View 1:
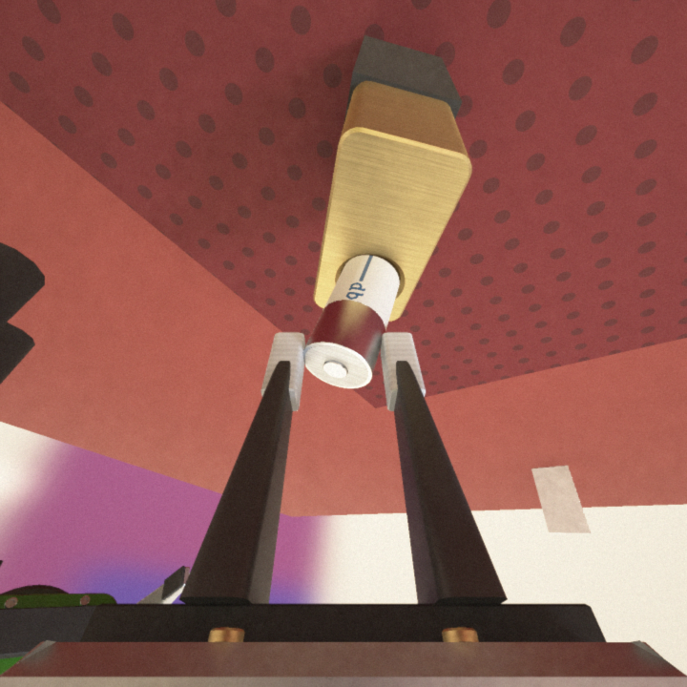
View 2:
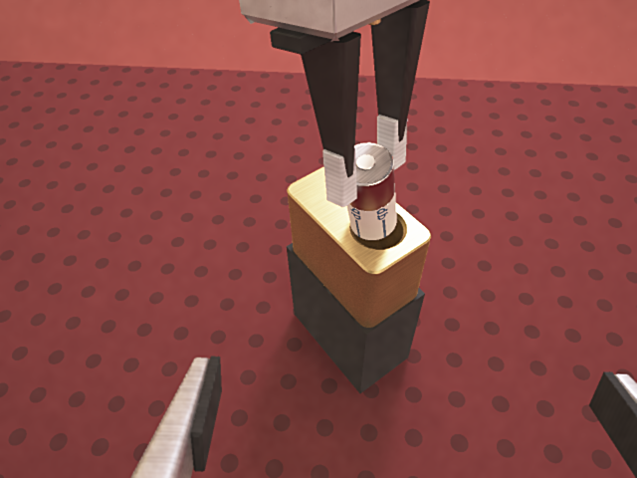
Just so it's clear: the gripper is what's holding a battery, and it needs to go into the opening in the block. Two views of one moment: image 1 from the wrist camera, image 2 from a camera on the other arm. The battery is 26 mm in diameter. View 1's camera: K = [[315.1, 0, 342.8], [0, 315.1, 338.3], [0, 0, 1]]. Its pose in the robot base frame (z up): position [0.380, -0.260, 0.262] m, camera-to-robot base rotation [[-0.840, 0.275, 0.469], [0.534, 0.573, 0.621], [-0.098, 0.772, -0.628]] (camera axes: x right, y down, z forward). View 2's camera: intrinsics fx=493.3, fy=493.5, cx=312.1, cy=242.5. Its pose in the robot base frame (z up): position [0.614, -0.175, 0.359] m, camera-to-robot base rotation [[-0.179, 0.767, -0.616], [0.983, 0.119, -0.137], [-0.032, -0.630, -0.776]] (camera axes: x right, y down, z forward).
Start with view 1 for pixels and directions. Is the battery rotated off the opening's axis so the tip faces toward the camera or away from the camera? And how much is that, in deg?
1° away
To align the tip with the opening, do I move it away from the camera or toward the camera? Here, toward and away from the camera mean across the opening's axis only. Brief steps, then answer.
View 1: tip at x=370, y=279, opening at x=369, y=282
View 2: tip at x=373, y=220, opening at x=378, y=227
Let g be the gap along the axis, d the offset away from view 1's camera, and s the offset to the right in view 1
s ≈ 0.3 mm
In view 1 it looks -1.5 mm out along the axis: 0.65 g + 0.76 d = -1.5
In view 2 it looks 3.5 mm out along the axis: 0.66 g - 0.4 d + 0.64 s = 3.5
Solving: g = 2.5 mm, d = -4.1 mm
=> away
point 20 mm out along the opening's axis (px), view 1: x=367, y=313
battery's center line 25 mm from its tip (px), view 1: x=355, y=318
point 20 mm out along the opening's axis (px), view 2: x=381, y=202
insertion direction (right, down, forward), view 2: [0.03, 0.63, 0.78]
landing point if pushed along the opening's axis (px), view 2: x=373, y=223
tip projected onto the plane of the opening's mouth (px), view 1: x=370, y=275
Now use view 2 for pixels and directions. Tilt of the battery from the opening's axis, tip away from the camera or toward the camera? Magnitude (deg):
9° away
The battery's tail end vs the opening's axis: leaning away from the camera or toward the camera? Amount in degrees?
9° toward
